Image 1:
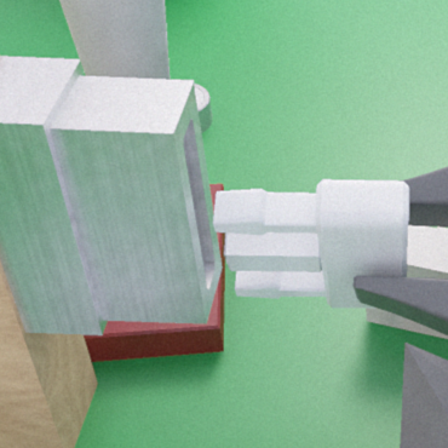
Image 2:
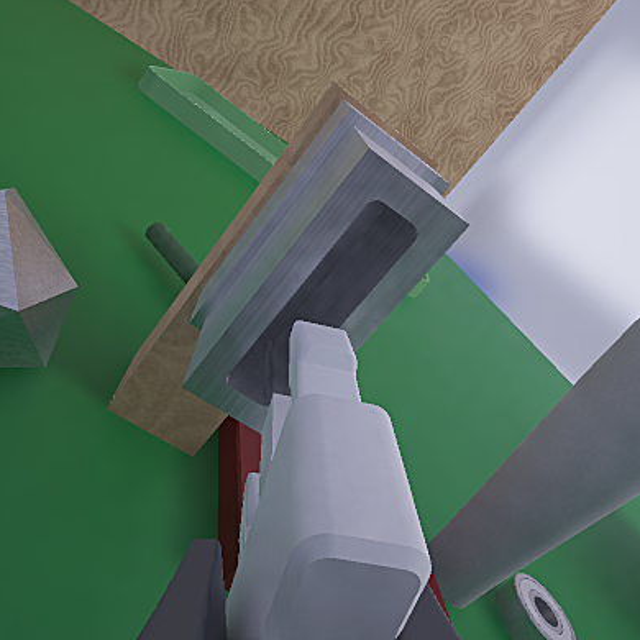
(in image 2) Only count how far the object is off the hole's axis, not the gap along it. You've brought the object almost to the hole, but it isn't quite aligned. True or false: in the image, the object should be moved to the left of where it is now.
False
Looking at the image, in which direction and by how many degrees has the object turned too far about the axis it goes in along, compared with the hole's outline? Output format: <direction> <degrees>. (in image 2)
counterclockwise 21.3
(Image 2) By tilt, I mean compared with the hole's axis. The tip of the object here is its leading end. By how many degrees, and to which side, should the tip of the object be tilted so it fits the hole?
1.7° to the right
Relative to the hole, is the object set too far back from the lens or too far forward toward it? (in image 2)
Too far back from the lens, 15 mm.
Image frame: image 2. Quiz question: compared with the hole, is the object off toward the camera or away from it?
Away from it
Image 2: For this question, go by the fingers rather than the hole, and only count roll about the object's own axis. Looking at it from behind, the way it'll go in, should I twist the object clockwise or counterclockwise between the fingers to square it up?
counterclockwise
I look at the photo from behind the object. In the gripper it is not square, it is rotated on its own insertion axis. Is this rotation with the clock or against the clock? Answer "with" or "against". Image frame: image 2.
with
